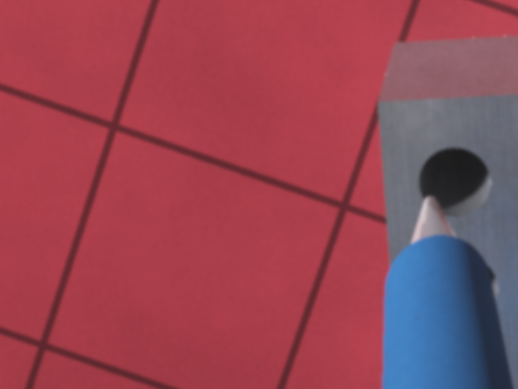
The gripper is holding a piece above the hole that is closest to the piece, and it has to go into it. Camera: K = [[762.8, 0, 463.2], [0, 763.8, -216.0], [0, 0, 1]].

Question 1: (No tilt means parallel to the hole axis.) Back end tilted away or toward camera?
toward
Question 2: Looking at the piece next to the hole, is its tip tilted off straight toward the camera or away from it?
Its tip is tilted off away from the camera.
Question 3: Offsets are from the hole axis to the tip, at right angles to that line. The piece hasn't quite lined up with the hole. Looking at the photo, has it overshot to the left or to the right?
It has overshot to the left.
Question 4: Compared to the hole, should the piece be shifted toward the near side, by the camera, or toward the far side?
Toward the far side, 3 mm.
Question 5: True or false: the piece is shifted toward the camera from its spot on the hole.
True
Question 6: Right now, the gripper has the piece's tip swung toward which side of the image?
Left
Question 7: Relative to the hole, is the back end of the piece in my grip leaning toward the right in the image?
Yes
